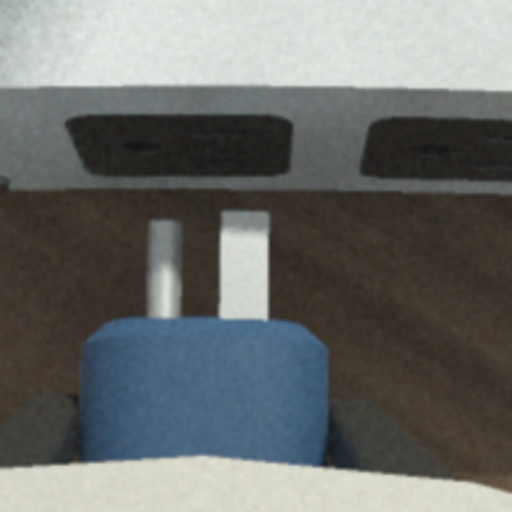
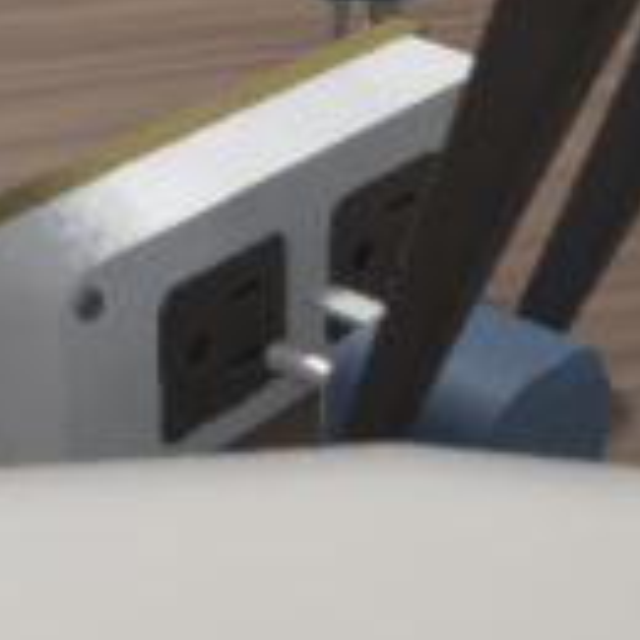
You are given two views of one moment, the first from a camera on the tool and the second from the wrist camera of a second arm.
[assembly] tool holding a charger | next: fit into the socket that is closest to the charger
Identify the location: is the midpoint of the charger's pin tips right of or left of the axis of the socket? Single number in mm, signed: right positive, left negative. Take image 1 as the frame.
4
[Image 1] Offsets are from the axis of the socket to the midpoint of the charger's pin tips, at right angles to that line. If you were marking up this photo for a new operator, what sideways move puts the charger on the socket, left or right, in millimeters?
Left, 4 mm
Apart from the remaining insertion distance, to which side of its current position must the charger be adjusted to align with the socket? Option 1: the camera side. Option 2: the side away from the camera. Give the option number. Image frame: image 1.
2
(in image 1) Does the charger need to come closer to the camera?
No.
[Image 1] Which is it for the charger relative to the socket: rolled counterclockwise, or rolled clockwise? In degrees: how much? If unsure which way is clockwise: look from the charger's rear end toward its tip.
3 degrees clockwise
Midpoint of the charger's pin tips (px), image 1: [207, 222]
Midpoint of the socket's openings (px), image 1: [182, 148]
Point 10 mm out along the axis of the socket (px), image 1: [181, 214]
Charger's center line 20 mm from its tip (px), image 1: [204, 362]
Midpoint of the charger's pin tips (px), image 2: [297, 341]
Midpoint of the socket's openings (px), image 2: [225, 338]
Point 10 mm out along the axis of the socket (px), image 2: [272, 359]
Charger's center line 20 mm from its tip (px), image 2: [398, 385]
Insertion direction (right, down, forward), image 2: [-0.80, -0.34, 0.50]
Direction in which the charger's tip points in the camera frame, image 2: [-0.80, -0.33, 0.50]
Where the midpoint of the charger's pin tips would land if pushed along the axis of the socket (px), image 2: [241, 317]
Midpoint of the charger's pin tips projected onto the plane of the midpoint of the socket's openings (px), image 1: [208, 143]
